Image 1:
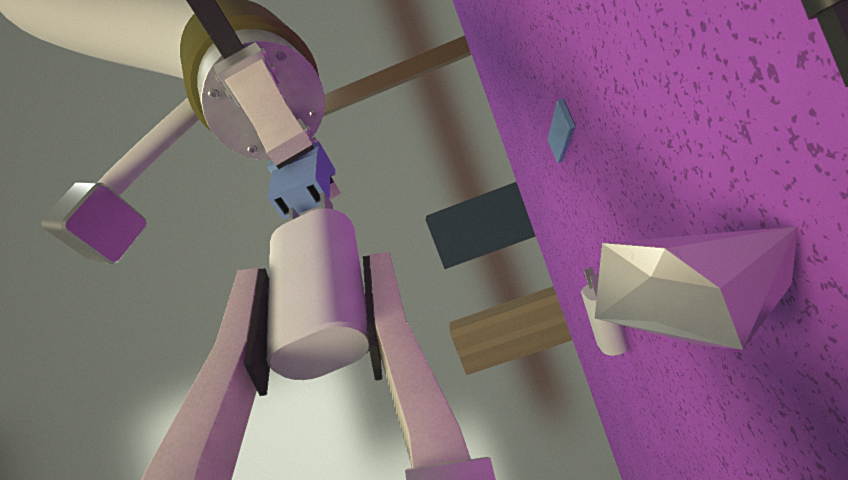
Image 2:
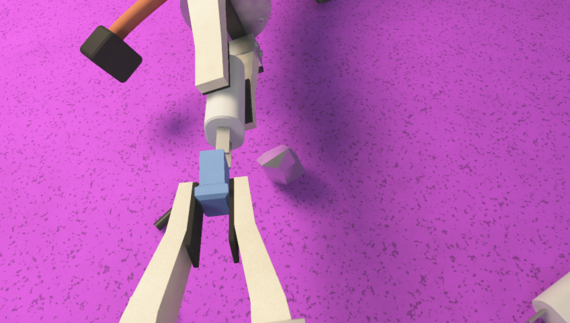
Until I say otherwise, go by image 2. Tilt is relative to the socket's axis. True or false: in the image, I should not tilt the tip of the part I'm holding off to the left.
True
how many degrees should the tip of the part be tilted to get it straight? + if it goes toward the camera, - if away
-3°
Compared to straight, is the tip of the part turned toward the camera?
Yes
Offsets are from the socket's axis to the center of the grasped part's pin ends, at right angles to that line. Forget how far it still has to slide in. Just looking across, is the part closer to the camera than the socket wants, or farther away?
farther away
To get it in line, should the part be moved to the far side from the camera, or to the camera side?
To the camera side, 2.4 mm.
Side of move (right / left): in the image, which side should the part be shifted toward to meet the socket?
Left
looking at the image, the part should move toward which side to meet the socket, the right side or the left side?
the left side
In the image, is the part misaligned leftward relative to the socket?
No
